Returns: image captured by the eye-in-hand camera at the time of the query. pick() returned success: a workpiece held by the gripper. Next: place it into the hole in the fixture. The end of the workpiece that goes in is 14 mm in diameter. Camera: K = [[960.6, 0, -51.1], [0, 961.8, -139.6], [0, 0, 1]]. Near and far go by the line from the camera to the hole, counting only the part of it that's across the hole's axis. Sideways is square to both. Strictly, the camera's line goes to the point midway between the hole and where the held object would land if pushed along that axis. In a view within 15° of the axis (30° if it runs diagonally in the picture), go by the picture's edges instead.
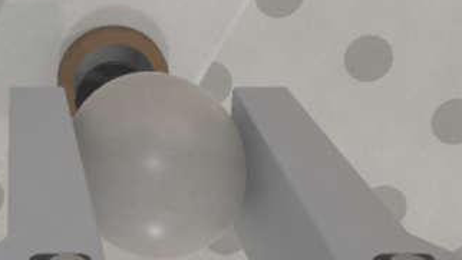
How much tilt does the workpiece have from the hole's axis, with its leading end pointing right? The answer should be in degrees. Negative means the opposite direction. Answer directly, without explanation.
-3

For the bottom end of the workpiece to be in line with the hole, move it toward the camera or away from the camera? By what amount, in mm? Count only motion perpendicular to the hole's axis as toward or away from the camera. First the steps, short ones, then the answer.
Leading end at (113, 98), hole at (114, 83)
Gap along the axis ≈ 11.4 mm
Pushed straight in, it lands at (102, 74)
Its miss has a component of 13.2 px toward the camera
Scale that way ≈ 5.06 px/mm
Offset = 13.2 / 5.06 = 2.6 mm
Final answer: Away, 2.6 mm

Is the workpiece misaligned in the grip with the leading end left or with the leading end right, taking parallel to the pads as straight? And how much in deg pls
Left, 2°

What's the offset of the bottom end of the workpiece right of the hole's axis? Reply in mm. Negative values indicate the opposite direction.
-1.5

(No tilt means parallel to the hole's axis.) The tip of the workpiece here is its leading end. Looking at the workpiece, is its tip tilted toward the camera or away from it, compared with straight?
away

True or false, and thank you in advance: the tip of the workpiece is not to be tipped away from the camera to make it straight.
True

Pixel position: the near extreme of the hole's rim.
(98, 47)

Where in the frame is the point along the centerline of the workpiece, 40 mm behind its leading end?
(171, 191)

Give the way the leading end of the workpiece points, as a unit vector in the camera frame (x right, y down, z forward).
[-0.03, -0.06, 1.00]

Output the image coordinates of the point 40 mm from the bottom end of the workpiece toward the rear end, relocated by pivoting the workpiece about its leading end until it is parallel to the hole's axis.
(166, 217)
